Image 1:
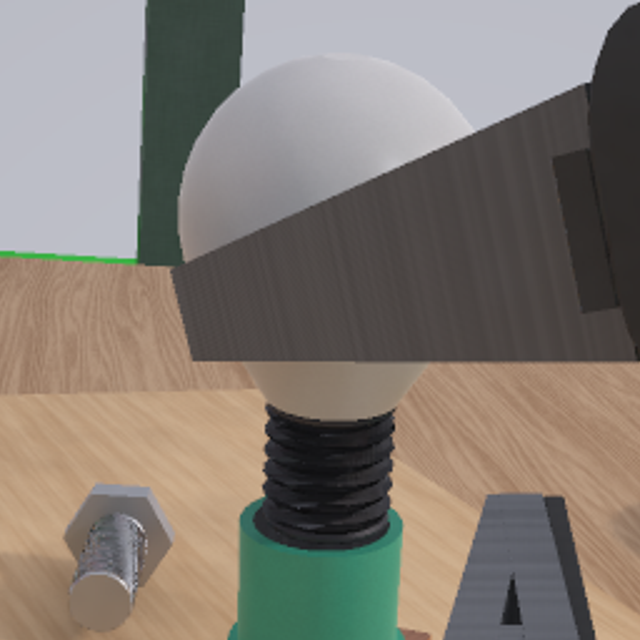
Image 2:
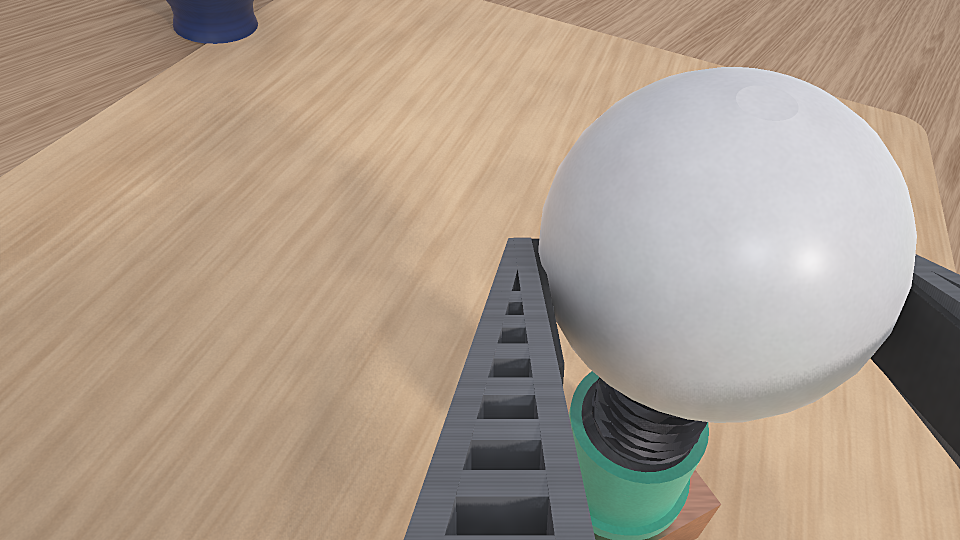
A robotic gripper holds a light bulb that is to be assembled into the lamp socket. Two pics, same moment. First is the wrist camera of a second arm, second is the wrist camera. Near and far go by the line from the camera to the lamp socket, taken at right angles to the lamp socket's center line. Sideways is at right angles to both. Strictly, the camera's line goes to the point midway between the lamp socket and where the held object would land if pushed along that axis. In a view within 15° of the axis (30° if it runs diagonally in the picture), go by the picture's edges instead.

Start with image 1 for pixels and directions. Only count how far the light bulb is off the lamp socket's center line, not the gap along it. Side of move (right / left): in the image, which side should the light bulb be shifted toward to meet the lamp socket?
Left
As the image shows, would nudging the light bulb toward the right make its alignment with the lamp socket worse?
Yes
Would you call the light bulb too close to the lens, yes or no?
No
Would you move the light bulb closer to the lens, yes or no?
Yes
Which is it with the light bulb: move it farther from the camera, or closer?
Move it closer to the camera, 0.9 mm.
